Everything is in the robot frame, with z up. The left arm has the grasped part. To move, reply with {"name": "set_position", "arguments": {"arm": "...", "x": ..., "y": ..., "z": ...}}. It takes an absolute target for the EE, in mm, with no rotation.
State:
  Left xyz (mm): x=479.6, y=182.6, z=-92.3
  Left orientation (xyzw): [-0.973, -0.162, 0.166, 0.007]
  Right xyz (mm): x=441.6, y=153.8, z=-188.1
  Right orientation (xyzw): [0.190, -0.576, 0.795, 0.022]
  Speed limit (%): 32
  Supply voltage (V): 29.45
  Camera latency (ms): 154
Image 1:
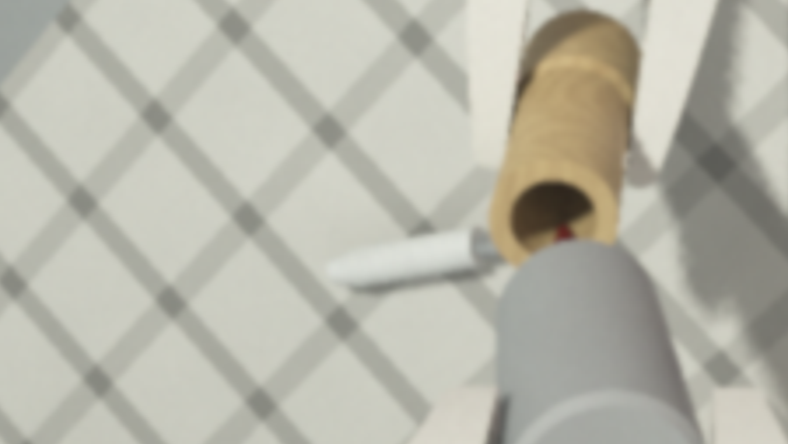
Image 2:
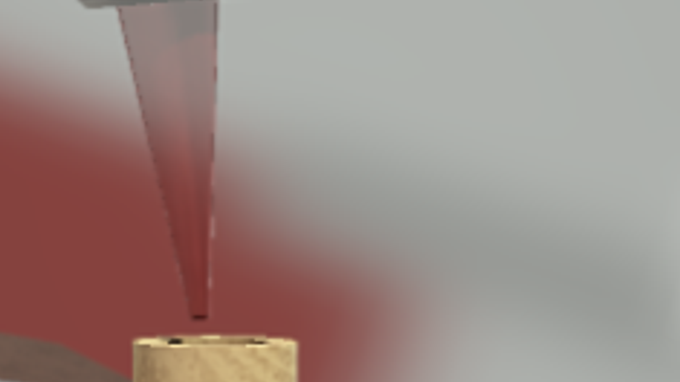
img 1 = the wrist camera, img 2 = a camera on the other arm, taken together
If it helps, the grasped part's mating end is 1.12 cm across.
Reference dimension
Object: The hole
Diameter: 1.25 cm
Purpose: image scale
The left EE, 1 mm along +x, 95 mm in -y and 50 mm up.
{"name": "set_position", "arguments": {"arm": "left", "x": 480.6, "y": 87.6, "z": -42.3}}
